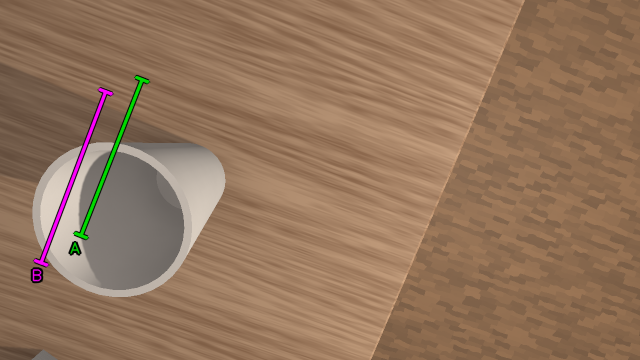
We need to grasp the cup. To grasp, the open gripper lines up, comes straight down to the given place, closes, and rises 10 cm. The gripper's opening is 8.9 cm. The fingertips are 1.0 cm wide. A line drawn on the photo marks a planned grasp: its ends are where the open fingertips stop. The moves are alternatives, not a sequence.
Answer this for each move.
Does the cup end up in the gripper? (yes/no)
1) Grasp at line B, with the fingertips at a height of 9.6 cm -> no
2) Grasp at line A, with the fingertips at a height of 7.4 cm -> no
